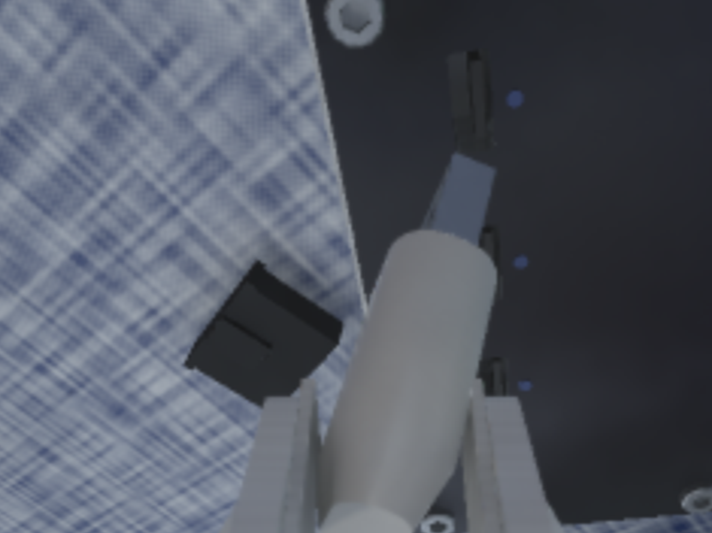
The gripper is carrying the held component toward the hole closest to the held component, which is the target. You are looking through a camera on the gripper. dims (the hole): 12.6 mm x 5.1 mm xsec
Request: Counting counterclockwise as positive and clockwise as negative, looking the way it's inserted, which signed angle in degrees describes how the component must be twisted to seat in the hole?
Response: 26.0°
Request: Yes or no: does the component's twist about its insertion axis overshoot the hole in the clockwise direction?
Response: Yes
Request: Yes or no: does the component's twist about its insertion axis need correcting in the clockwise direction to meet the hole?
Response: No
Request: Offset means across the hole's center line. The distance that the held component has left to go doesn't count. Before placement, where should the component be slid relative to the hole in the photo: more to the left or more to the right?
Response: It should be slid more to the right.
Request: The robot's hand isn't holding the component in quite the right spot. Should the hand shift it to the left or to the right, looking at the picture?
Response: It should shift it to the right.
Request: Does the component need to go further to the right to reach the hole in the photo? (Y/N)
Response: Y
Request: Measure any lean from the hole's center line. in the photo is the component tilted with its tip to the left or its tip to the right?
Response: right
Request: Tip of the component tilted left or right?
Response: Right
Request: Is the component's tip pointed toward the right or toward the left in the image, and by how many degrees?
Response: Toward the right, 15.7°
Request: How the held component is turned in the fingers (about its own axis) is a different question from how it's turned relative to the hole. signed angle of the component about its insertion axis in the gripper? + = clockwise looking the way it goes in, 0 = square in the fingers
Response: +16.1°
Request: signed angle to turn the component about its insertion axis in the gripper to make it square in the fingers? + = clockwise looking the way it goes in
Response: -16.1°
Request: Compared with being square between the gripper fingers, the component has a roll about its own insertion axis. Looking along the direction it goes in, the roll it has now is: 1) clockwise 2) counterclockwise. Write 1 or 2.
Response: 1
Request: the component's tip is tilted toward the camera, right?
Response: yes
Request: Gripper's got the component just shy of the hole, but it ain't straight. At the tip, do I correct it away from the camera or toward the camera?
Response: Away
